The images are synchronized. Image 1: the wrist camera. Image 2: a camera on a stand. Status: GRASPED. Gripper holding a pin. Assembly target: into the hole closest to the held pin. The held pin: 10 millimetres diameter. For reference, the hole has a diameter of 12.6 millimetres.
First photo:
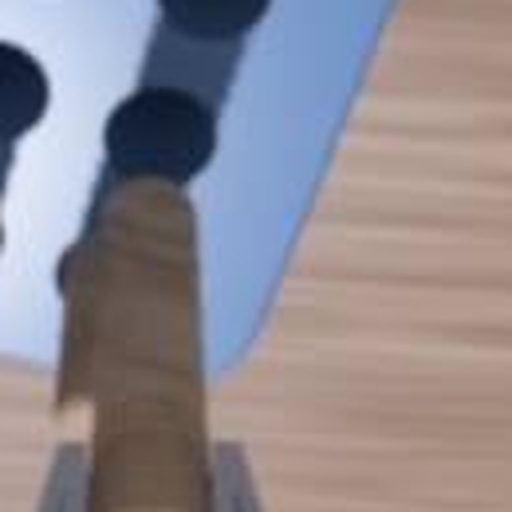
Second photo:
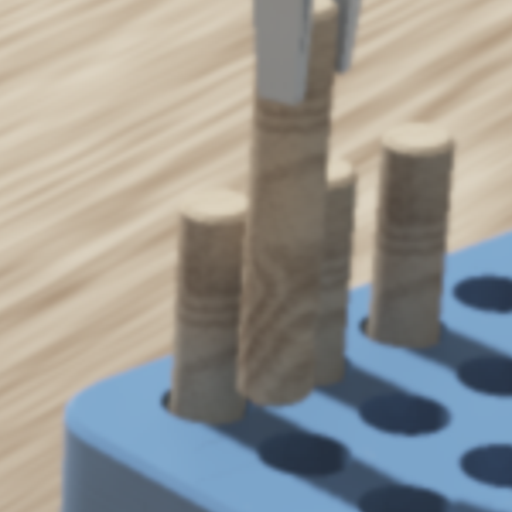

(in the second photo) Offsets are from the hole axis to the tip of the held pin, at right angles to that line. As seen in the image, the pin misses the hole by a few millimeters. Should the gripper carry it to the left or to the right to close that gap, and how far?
To the right, 4.4 mm
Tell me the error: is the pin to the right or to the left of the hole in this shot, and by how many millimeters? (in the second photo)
To the left, 4.4 millimeters
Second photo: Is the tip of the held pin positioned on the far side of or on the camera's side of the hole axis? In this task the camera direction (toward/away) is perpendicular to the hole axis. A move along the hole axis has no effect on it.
Far side
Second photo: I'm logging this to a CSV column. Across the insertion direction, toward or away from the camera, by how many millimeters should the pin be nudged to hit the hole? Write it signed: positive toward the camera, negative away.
3.5
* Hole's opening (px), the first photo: (159, 138)
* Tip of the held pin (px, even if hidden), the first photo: (149, 215)
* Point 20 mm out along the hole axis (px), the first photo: (160, 235)
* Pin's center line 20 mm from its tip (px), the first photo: (149, 321)
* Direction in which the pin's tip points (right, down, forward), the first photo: [0.00, -0.32, 0.95]
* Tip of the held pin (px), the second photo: (274, 392)
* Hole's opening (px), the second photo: (304, 454)
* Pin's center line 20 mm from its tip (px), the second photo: (283, 252)
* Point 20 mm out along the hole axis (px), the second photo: (314, 315)
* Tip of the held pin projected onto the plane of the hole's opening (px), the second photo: (271, 439)
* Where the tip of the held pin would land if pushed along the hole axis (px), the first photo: (149, 183)
